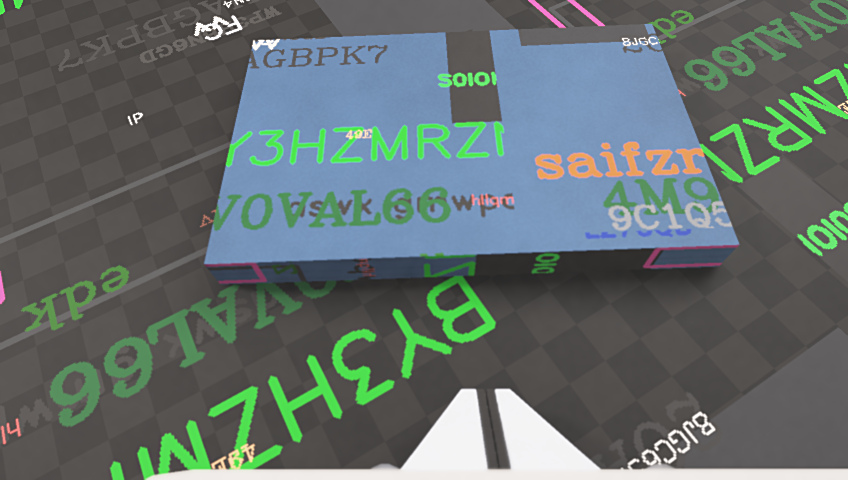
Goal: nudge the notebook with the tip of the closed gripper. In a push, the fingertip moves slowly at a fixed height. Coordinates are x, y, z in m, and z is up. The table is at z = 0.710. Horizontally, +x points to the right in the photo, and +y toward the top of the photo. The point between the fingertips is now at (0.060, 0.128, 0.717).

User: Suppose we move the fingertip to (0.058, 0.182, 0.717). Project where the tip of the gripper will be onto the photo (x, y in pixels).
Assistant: (466, 202)

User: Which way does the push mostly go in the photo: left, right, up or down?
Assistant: up

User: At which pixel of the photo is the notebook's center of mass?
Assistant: (459, 140)

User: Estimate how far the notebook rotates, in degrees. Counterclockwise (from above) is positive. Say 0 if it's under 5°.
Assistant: 0
